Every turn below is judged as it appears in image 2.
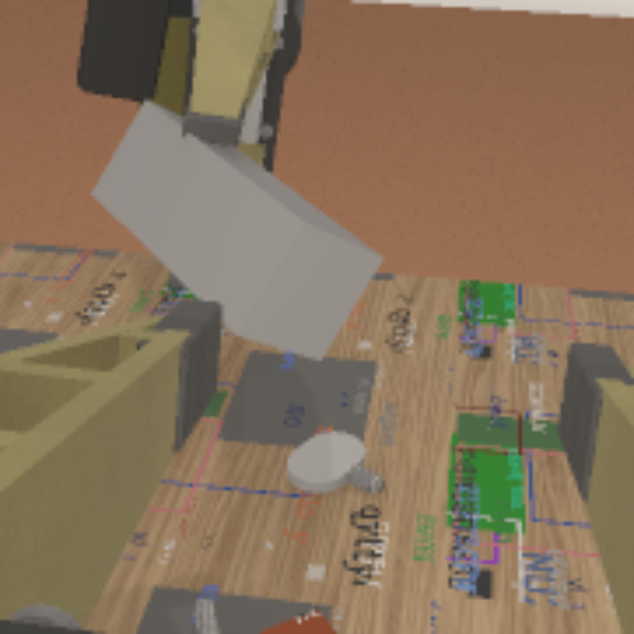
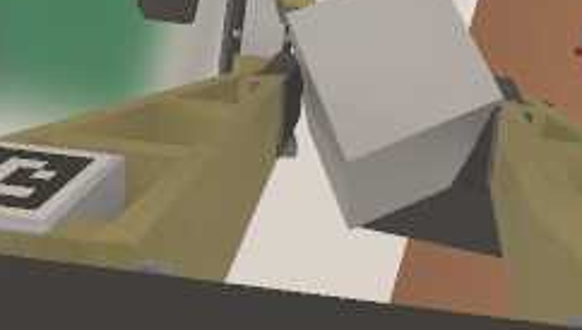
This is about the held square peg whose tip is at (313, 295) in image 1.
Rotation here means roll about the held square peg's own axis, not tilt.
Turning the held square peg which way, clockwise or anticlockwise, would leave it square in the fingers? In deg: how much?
Clockwise, 30°
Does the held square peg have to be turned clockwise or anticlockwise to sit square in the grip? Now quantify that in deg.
Clockwise, 30°
